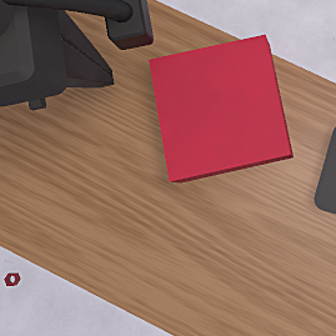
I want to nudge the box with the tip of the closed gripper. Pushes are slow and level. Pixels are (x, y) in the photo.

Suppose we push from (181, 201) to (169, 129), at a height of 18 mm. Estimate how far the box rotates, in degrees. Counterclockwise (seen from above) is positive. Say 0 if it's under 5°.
-30
